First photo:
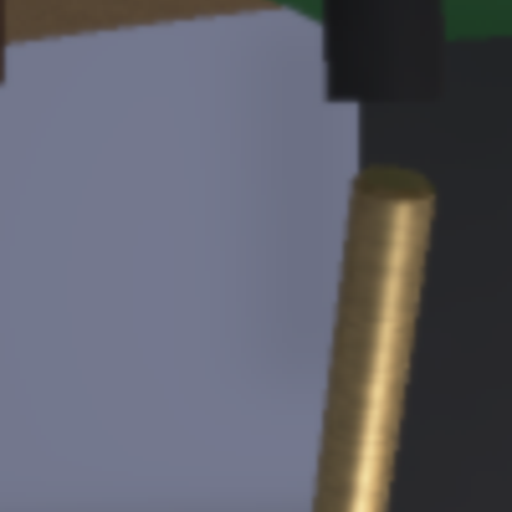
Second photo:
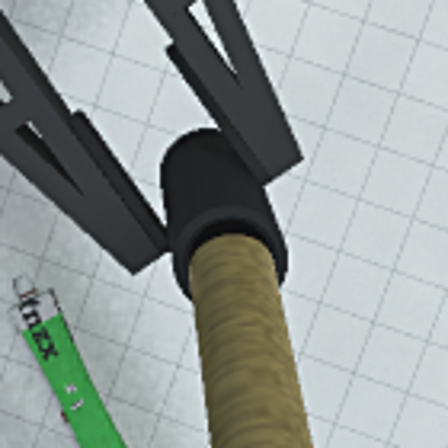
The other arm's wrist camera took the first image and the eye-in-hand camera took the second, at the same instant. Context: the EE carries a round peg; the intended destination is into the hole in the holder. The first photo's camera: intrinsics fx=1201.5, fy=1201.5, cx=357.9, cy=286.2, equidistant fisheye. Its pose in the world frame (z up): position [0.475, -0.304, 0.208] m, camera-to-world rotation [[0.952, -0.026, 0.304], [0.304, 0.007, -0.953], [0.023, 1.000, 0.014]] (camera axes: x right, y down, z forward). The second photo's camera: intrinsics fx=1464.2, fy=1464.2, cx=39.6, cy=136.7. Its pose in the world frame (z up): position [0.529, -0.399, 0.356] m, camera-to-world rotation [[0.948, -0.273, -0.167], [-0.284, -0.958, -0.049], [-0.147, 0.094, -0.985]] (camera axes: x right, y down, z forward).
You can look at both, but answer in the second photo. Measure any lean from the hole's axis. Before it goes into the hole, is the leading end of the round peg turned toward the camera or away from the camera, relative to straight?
toward
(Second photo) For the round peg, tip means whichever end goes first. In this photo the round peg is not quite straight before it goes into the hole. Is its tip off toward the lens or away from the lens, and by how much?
Toward the lens, 14.9°
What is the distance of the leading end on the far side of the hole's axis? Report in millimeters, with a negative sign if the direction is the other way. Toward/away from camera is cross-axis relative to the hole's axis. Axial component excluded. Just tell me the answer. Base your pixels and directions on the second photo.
-2.6
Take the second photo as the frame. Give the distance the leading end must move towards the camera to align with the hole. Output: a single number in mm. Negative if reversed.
-2.6
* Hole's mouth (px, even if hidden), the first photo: (385, 99)
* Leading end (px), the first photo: (394, 178)
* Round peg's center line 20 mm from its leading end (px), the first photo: (372, 340)
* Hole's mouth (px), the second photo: (230, 261)
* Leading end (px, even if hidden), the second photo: (230, 265)
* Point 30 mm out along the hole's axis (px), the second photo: (258, 368)
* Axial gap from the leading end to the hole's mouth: 8.3 mm
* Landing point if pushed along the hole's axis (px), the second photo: (224, 240)
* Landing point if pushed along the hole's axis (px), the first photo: (393, 101)
